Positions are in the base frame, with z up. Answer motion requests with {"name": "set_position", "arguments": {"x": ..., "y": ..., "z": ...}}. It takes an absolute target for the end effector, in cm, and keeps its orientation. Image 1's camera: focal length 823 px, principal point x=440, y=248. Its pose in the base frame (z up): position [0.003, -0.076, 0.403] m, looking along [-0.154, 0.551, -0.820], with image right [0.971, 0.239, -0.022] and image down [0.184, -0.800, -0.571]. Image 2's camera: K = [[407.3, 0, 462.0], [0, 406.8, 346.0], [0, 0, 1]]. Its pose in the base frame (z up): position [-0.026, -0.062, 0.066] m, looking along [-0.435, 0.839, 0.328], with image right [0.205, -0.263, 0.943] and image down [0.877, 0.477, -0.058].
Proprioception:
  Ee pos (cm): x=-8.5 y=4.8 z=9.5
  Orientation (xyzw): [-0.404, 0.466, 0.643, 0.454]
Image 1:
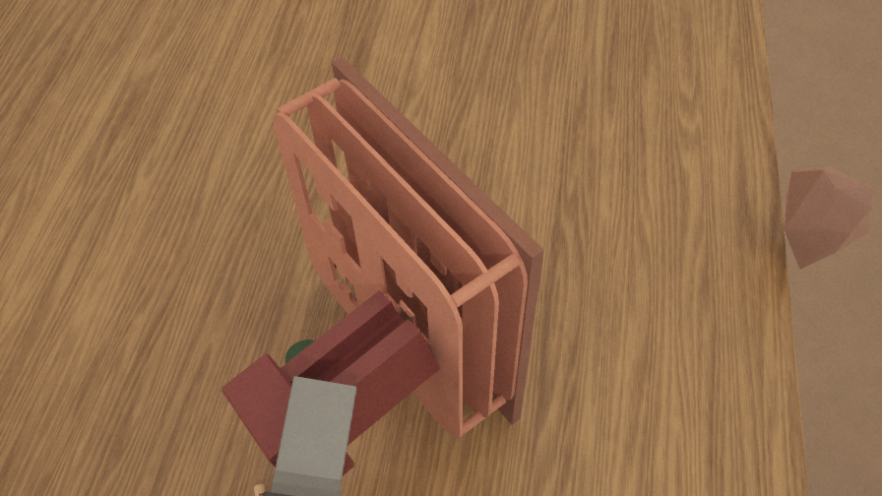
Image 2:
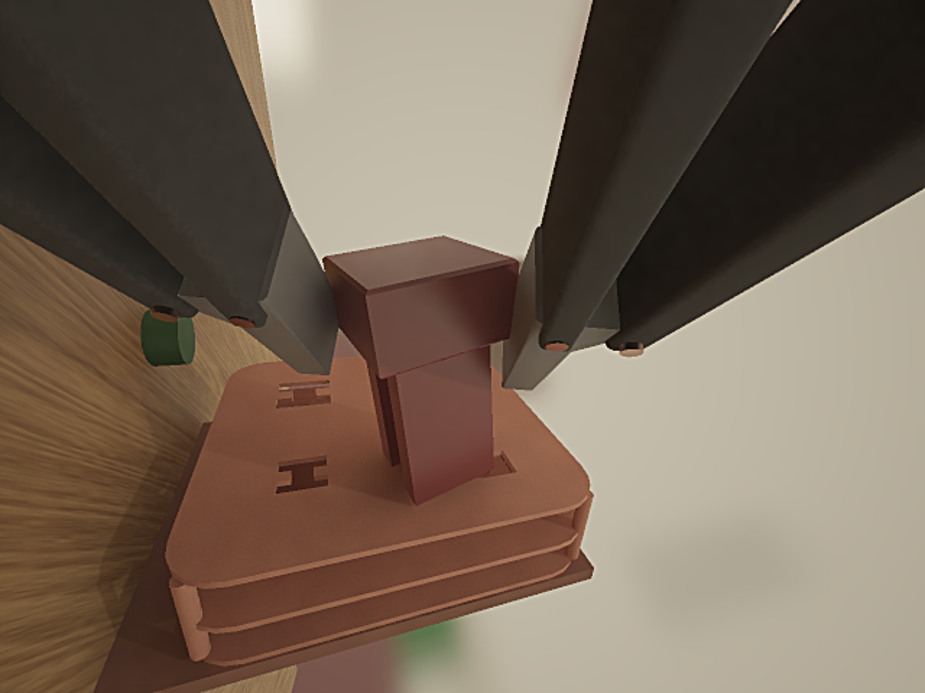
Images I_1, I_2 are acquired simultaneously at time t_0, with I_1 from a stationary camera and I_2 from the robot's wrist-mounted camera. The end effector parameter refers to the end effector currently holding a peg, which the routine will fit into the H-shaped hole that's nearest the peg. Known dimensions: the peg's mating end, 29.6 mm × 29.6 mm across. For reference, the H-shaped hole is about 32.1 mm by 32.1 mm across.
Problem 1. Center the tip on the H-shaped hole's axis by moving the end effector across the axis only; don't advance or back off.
{"name": "set_position", "arguments": {"x": -9.1, "y": 5.3, "z": 10.6}}
